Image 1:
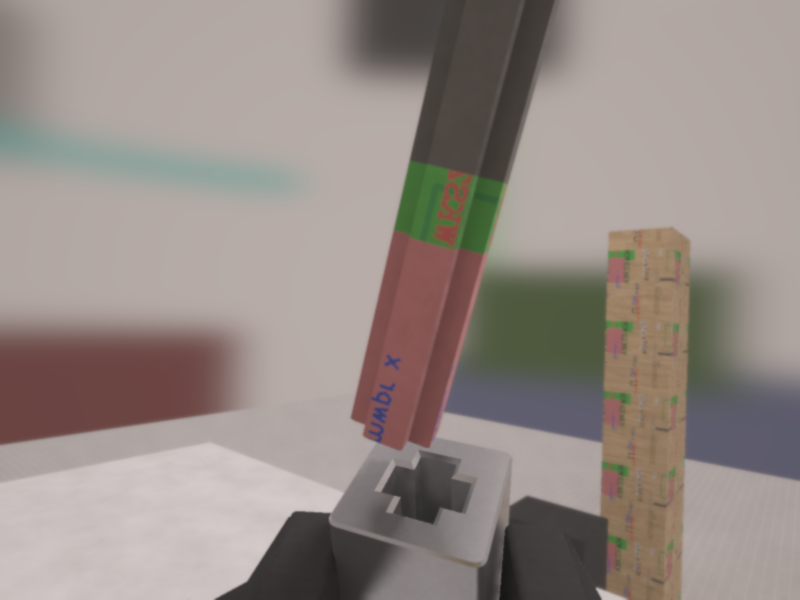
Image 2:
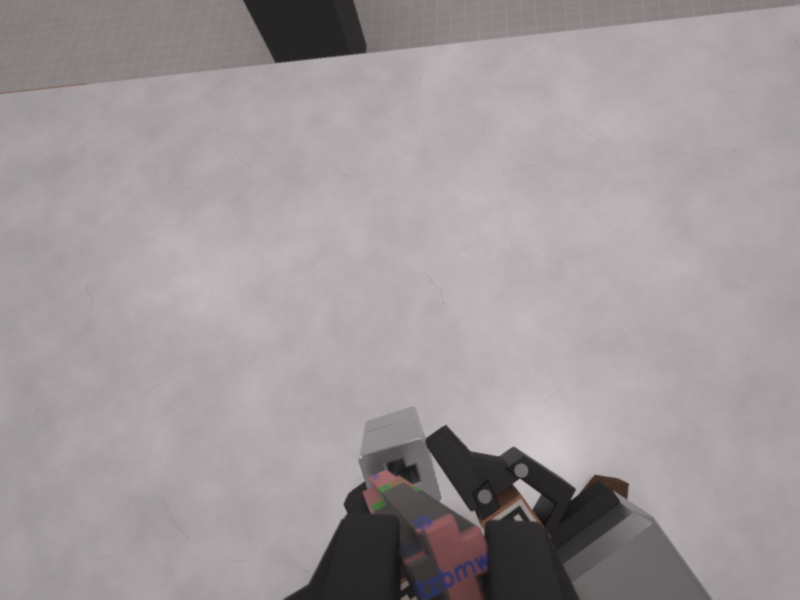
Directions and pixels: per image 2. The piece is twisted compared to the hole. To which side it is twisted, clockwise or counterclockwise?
Counterclockwise
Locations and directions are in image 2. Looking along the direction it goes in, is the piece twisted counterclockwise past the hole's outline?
Yes.
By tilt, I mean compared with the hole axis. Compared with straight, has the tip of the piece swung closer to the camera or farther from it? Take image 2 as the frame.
farther
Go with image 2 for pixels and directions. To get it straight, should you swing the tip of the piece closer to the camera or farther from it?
closer
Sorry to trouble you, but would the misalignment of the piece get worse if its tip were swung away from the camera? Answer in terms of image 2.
Yes
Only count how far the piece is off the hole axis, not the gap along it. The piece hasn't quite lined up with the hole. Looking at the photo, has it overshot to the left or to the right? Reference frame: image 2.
It has overshot to the left.
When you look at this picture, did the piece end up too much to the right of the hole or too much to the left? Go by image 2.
left
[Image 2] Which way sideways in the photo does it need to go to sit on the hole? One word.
right
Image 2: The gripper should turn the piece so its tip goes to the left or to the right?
So the tip goes to the right.
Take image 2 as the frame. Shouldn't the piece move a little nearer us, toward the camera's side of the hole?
Yes
